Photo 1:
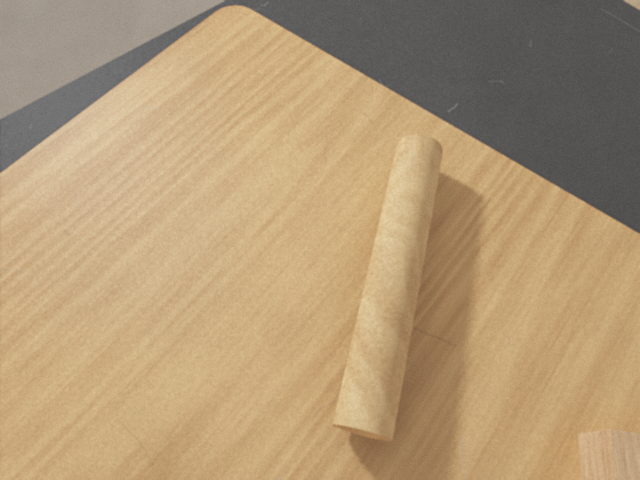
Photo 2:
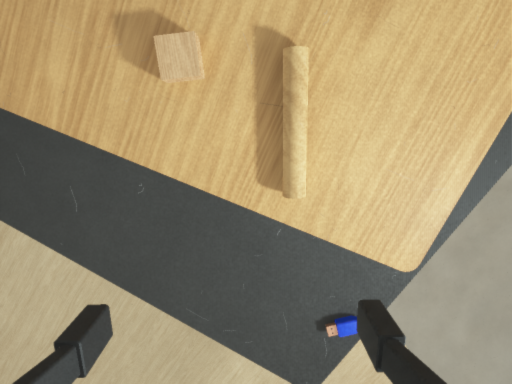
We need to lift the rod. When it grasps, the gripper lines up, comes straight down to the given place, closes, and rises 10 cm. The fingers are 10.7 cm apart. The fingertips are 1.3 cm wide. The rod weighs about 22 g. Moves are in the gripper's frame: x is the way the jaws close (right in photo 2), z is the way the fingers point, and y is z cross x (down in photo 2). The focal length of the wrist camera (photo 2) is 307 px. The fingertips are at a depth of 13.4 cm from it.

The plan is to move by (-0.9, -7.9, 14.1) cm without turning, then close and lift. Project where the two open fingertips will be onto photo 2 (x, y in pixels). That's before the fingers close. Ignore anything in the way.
(166, 126) and (296, 124)

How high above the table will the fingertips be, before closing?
0.9 cm

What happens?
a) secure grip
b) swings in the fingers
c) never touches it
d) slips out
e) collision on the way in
e
